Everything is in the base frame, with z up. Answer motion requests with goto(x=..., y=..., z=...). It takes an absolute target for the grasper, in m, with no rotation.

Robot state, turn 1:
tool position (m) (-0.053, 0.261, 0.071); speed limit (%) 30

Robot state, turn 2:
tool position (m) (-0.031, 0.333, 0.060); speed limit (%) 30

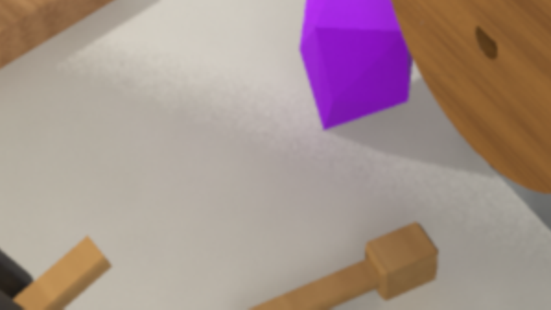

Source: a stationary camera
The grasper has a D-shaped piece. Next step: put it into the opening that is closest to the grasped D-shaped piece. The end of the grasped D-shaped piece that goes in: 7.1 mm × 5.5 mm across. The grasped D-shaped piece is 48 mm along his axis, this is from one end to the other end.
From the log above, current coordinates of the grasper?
(-0.031, 0.333, 0.060)

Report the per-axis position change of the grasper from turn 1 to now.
(0.022, 0.072, -0.011)
